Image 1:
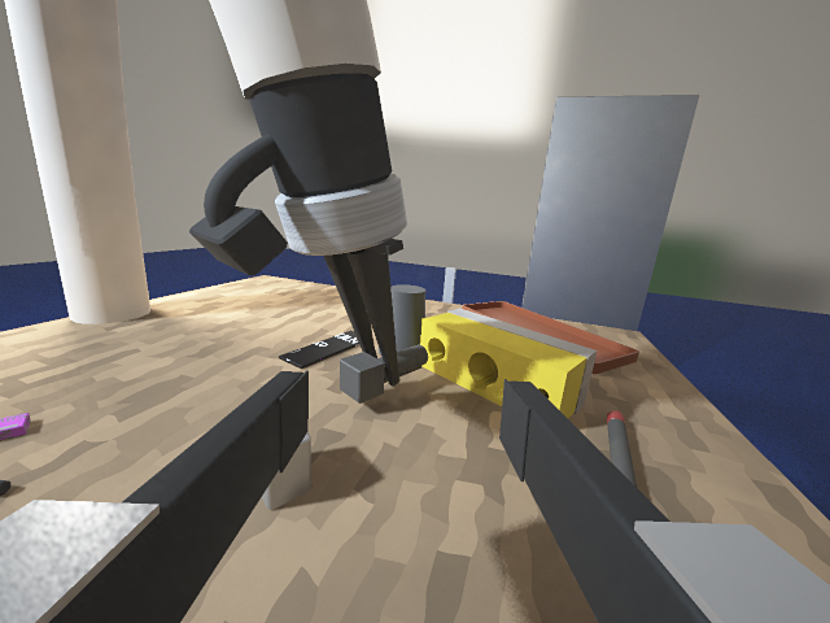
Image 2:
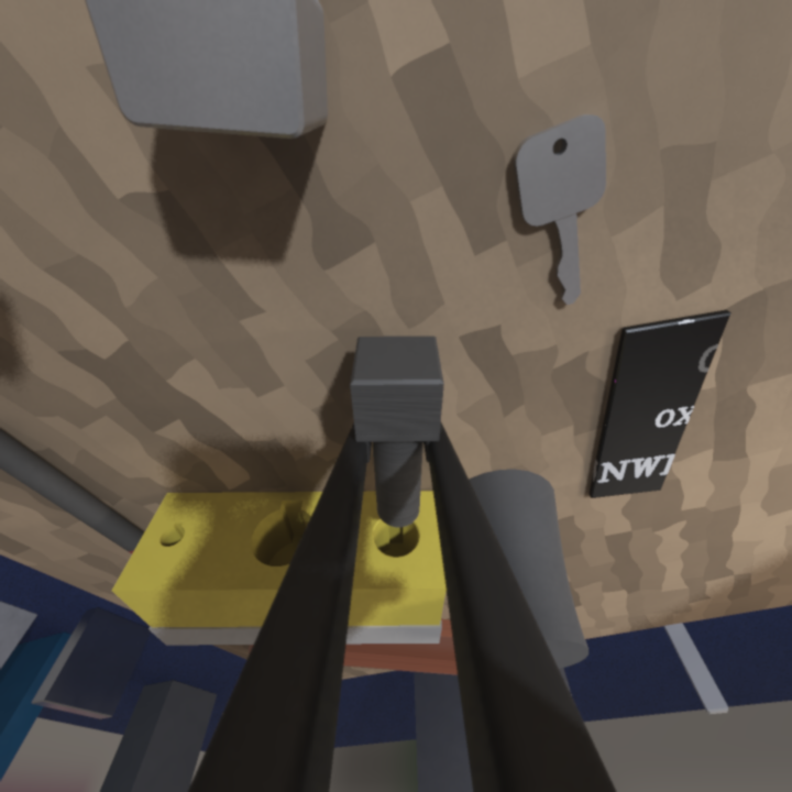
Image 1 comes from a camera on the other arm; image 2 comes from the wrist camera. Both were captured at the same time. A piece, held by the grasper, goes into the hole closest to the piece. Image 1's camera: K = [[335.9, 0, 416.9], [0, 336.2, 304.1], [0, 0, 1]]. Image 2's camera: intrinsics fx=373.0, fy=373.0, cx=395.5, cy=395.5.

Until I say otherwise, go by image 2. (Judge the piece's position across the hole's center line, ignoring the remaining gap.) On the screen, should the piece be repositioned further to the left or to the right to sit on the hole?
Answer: It should be repositioned further to the left.
